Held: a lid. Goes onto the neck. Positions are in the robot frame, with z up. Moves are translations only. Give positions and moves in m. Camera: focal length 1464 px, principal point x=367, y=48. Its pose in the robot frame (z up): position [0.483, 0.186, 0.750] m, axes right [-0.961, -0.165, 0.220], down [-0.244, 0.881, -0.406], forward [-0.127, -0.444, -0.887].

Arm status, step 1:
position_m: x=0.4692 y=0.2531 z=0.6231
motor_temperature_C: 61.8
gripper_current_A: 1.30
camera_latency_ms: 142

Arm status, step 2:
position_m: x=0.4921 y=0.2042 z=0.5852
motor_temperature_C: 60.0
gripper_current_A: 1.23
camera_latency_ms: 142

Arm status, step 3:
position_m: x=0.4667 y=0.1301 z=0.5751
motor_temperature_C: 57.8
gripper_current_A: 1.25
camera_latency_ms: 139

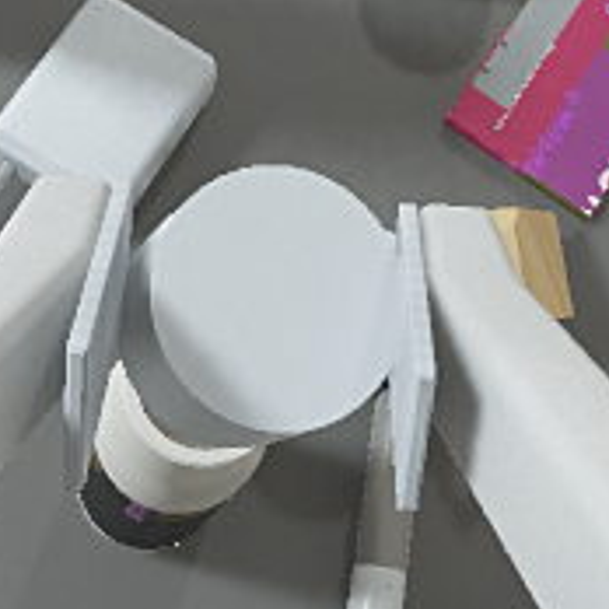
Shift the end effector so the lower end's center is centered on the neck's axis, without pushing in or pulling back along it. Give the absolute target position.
x=0.4660 y=0.1300 z=0.5751

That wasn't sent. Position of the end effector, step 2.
x=0.4921 y=0.2042 z=0.5852
